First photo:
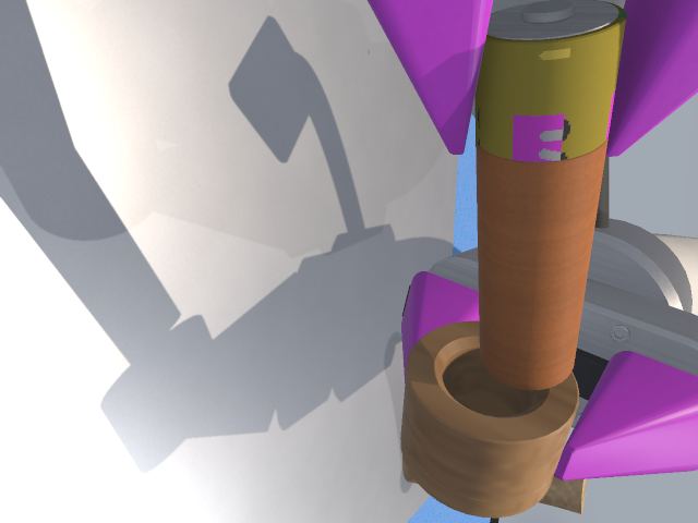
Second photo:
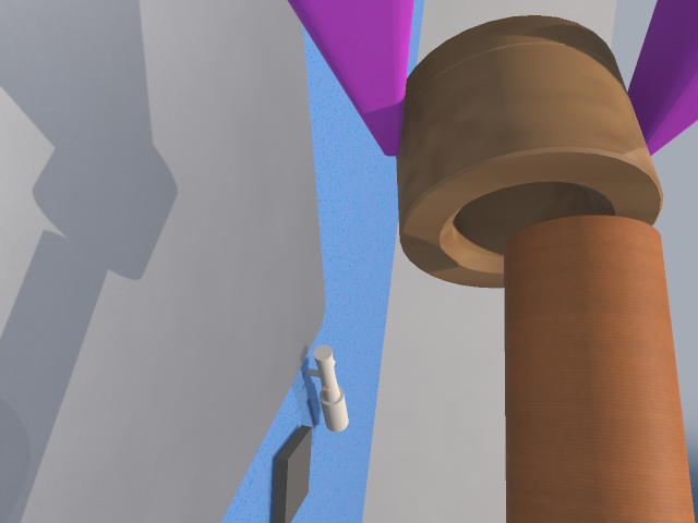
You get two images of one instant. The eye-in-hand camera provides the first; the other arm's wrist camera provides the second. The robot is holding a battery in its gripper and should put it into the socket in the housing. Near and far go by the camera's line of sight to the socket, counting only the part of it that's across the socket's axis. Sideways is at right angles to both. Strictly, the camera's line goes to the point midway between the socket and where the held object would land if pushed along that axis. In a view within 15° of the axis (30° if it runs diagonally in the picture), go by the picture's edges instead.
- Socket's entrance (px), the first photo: (490, 373)
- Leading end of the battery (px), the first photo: (525, 355)
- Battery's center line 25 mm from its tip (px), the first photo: (531, 260)
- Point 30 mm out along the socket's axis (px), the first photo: (516, 250)
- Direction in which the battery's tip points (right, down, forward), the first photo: [0.17, 0.78, 0.61]
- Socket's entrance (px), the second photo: (523, 233)
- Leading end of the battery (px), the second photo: (578, 243)
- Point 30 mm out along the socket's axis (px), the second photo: (565, 459)
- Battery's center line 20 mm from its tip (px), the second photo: (587, 403)
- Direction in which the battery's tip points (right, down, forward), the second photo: [0.09, -0.94, 0.33]
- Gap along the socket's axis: 4.4 mm
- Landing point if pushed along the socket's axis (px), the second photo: (571, 215)
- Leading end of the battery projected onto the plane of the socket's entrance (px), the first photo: (521, 370)
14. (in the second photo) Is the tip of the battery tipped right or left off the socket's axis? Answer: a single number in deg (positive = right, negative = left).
8
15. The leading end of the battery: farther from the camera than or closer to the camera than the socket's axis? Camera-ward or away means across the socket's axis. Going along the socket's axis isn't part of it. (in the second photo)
Closer
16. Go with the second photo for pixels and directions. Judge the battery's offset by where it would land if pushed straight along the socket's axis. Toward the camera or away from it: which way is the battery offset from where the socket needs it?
Toward
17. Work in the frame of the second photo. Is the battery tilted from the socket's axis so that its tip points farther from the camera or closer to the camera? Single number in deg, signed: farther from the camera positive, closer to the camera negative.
-7
